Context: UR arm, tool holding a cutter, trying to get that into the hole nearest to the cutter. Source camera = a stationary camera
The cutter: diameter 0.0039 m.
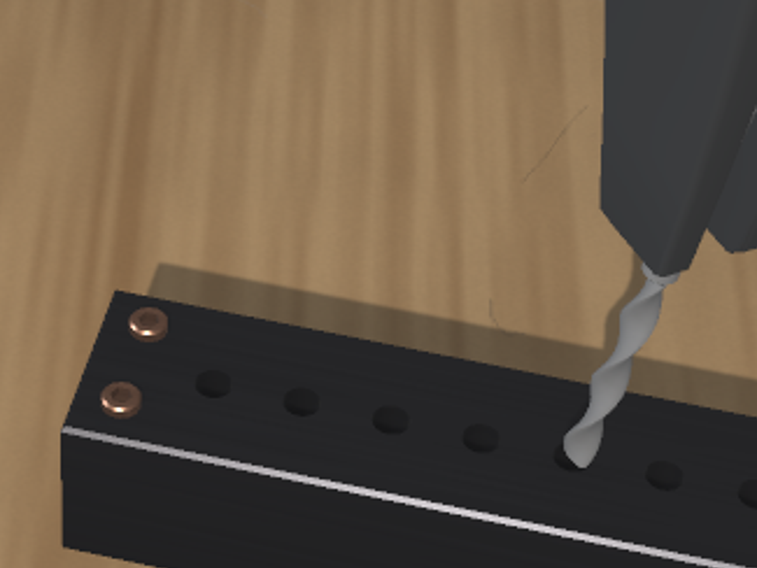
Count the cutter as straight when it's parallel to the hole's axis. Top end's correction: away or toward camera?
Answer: toward
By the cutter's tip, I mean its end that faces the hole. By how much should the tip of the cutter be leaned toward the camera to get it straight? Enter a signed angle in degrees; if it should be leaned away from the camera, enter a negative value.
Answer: -3°
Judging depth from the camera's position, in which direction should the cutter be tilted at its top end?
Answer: Toward the camera's position
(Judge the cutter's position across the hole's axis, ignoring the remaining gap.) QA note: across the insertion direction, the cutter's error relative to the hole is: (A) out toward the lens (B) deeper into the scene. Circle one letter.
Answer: A
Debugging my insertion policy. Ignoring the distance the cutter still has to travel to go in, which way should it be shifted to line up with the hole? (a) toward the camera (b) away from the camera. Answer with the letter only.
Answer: b
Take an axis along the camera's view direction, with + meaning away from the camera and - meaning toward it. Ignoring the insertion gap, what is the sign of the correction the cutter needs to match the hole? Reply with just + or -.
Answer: +
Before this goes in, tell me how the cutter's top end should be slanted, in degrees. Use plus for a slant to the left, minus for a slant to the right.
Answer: +8°
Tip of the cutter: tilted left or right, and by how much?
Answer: Left by 8°
